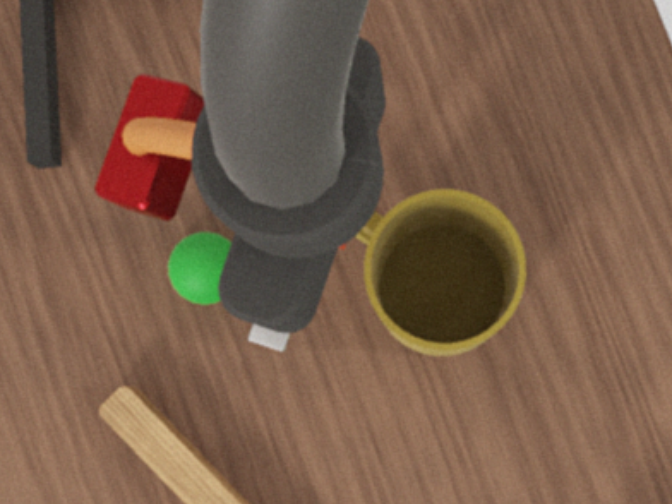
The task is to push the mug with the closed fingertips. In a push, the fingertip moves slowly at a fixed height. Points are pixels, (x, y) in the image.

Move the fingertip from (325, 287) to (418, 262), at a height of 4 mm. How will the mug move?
It slides, and turns clockwise by about 25° (seen from above).

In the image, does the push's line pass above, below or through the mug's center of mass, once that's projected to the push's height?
Above it

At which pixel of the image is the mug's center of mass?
(434, 275)

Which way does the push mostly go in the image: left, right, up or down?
right
